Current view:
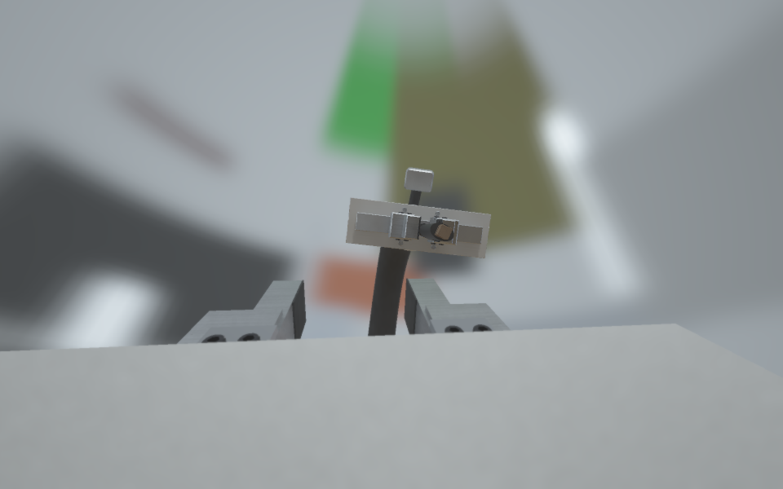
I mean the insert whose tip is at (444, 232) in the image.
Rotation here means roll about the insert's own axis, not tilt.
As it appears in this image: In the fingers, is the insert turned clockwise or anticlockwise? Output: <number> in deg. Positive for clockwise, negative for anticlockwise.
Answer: 17

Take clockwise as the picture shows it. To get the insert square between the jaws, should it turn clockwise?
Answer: no
